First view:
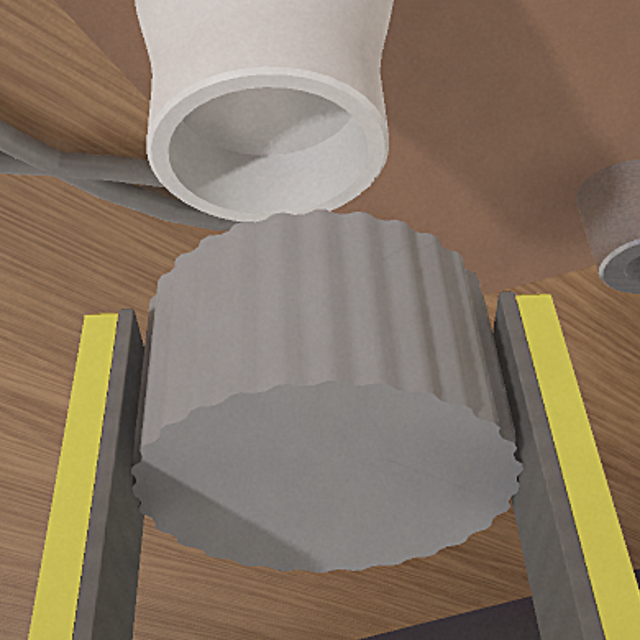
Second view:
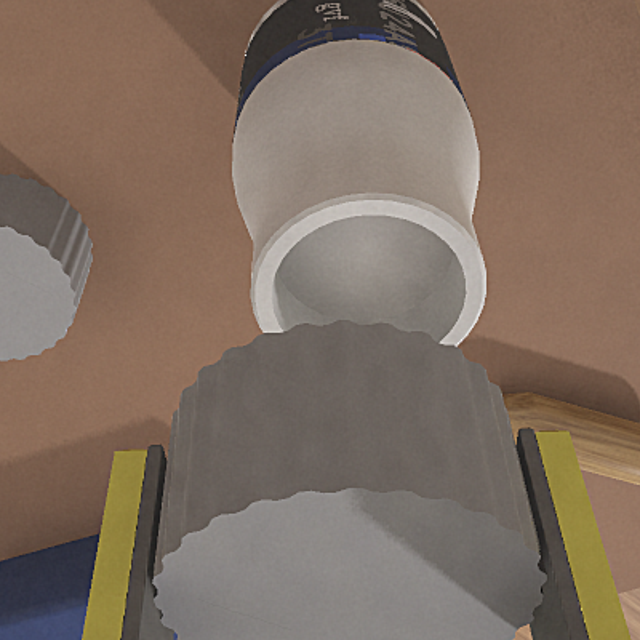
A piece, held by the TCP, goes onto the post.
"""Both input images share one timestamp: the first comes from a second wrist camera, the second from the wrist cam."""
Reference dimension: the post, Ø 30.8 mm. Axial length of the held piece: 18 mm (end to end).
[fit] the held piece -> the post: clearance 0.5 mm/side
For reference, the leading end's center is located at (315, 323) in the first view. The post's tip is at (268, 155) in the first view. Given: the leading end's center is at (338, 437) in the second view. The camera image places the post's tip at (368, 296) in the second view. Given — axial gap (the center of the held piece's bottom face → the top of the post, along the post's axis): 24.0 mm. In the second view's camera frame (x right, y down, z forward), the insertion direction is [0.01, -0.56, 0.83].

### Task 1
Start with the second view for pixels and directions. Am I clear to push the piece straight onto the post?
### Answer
Not yet. Swing the piece's rear end 7° toward the viewer, pivoting on its leading end. Shift the piece 4.8 mm to the right. Then push it straight on.
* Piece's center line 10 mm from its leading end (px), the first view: (320, 406)
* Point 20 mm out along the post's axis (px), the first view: (271, 294)
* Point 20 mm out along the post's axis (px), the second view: (380, 406)
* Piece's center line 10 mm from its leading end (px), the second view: (343, 519)
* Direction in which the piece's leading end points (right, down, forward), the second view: [0.00, -0.65, 0.76]
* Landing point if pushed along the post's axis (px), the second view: (331, 300)
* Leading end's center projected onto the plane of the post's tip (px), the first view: (305, 152)
